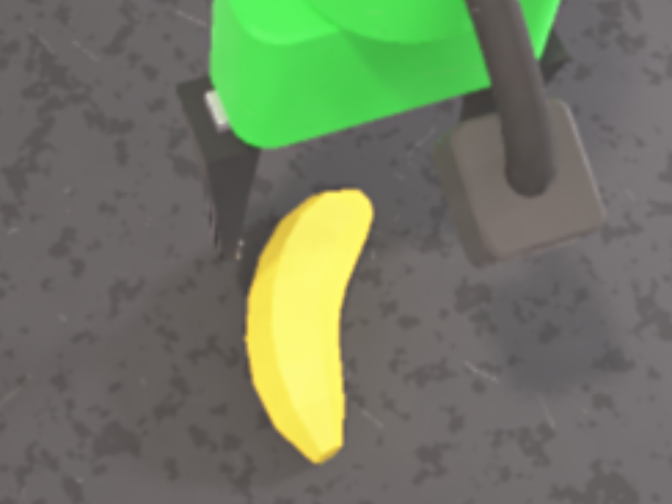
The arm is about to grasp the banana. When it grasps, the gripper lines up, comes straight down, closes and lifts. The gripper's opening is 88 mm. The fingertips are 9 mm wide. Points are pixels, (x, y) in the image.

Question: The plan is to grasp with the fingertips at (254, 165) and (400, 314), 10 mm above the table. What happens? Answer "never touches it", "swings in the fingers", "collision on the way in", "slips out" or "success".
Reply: success
